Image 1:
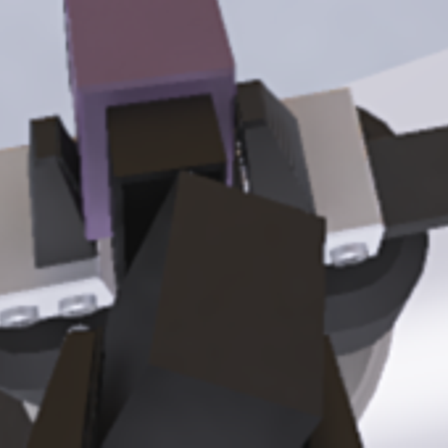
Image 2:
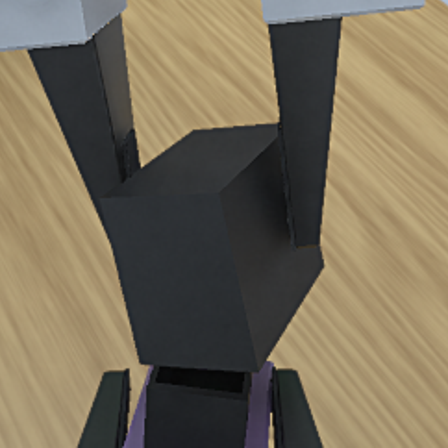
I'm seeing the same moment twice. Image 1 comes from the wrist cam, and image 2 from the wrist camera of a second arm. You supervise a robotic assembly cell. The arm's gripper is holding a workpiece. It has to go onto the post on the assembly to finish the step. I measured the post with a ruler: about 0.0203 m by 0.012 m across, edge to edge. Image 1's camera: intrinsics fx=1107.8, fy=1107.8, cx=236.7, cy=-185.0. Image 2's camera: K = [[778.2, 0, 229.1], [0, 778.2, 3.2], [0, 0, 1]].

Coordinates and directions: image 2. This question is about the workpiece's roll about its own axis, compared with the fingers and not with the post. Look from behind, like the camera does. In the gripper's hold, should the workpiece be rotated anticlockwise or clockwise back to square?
It should be rotated anticlockwise by 19 degrees.

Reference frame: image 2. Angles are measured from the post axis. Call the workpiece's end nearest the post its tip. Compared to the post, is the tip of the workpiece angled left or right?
Right.

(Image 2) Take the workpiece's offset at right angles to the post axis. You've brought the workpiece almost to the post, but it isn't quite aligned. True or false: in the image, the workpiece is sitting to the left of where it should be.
False

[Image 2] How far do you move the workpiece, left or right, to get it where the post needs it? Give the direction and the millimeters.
3.8 mm left

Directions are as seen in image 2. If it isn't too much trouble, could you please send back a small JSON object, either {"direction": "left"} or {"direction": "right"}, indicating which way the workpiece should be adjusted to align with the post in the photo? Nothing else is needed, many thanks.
{"direction": "left"}

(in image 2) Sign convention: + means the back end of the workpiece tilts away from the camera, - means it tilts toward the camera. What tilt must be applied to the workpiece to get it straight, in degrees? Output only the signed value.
-3

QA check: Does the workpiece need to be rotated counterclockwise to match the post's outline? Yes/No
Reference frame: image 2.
Yes

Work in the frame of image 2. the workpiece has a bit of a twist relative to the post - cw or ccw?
cw
